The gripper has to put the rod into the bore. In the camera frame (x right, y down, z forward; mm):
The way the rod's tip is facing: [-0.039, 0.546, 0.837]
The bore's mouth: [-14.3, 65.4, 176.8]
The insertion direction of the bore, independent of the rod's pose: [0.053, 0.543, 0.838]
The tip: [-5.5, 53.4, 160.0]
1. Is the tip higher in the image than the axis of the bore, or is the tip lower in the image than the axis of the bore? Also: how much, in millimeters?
1 mm higher

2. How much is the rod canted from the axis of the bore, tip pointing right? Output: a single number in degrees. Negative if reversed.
-5

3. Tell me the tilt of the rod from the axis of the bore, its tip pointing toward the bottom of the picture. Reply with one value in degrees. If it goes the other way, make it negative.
0

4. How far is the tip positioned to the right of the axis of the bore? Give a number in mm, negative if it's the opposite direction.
10
